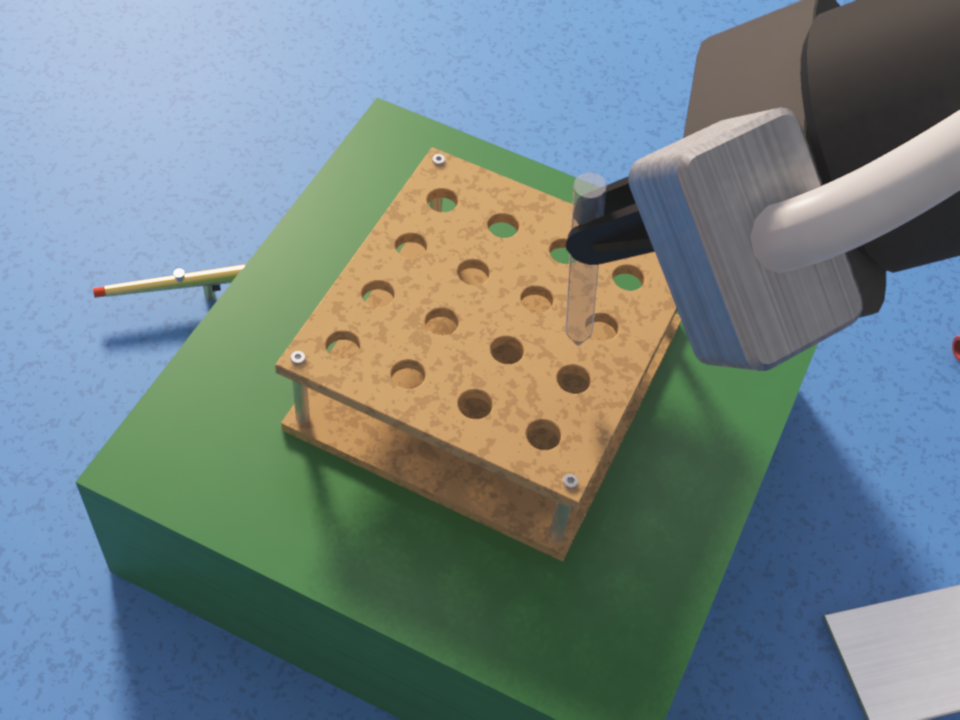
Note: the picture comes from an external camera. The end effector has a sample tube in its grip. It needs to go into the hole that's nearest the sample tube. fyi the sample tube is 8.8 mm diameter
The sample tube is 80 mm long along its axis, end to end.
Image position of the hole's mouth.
(573, 379)
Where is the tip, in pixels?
(578, 343)
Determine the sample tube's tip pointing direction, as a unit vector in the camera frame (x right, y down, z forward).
[0.02, 0.52, 0.85]
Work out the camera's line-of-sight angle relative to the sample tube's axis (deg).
32
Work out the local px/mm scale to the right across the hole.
3.0
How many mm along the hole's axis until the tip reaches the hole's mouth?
13.3 mm
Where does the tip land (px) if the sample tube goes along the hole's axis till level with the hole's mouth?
(572, 366)
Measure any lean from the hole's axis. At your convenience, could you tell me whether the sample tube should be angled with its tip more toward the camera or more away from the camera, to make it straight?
Toward
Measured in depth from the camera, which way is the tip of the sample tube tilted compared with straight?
Away from the camera
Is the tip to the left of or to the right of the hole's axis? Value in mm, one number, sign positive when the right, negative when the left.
-1.4
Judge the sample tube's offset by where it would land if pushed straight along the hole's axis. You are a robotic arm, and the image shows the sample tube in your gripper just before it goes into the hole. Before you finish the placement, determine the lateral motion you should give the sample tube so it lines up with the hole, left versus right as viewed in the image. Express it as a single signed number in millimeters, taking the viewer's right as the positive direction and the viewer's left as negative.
+1.4 mm
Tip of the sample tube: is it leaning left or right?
Right.
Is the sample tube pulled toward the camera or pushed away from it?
pushed
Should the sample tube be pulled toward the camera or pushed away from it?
pulled
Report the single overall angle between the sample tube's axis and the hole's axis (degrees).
6
